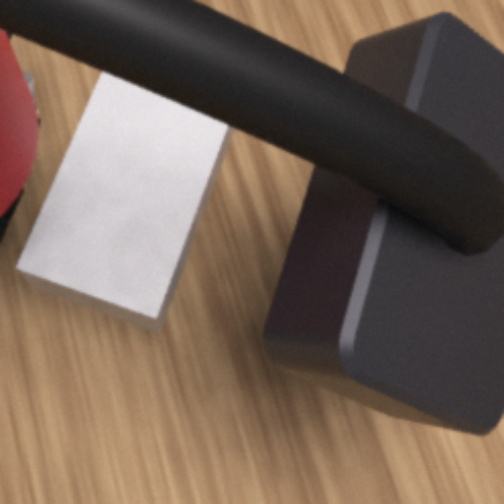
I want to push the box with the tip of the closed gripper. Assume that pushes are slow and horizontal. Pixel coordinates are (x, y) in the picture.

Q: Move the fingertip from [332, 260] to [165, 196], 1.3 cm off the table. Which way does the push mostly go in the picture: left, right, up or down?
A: left

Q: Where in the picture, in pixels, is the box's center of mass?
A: [136, 188]

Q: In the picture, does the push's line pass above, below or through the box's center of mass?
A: Through it

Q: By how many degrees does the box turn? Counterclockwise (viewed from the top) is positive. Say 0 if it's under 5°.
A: 0
